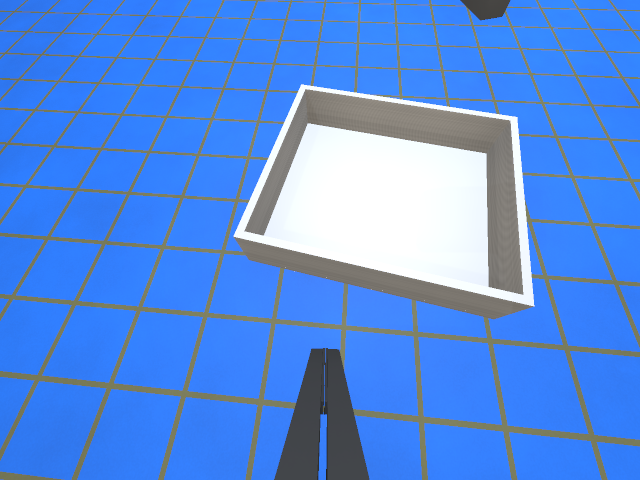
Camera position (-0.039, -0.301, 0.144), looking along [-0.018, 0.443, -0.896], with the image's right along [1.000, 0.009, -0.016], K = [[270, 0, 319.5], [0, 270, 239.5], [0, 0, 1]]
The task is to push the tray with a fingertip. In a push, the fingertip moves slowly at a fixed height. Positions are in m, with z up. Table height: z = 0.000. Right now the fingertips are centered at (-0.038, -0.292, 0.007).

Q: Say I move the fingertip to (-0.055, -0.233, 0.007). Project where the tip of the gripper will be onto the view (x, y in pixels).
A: (295, 240)

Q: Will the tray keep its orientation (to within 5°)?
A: No.

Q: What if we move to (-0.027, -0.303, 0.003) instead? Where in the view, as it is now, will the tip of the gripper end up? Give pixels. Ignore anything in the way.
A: (349, 379)
